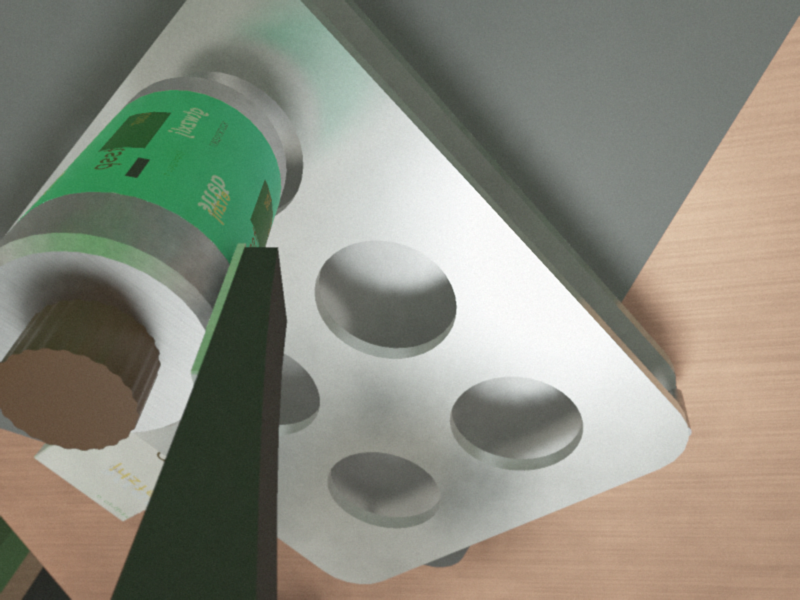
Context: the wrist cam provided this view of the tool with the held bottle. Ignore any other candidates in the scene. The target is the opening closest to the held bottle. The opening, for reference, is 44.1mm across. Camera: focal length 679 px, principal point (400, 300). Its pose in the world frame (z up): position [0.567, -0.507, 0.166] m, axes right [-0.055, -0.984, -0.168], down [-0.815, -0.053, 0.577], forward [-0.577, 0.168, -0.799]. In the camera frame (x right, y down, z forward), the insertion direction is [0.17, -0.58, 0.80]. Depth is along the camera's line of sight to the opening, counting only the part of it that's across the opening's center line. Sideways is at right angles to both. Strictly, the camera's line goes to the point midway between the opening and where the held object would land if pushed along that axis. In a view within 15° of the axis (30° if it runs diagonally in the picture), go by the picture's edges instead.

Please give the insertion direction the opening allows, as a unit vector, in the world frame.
[0.00, 0.00, -1.00]

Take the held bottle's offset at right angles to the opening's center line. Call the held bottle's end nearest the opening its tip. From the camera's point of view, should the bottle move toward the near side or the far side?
Toward the far side.

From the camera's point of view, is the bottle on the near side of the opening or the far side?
The near side.

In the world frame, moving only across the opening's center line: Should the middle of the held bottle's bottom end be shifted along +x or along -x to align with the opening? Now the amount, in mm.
-x, 3.5 mm

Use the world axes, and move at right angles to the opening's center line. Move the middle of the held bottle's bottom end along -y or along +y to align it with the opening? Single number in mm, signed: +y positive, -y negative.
-0.7

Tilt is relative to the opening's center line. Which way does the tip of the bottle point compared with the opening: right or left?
Left

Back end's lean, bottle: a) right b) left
a

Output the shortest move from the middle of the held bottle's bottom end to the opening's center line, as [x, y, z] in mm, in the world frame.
[-3.5, -0.7, 0.0]
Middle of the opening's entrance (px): (225, 152)
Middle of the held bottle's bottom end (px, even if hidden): (203, 157)
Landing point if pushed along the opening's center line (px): (220, 140)
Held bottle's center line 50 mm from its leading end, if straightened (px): (102, 261)
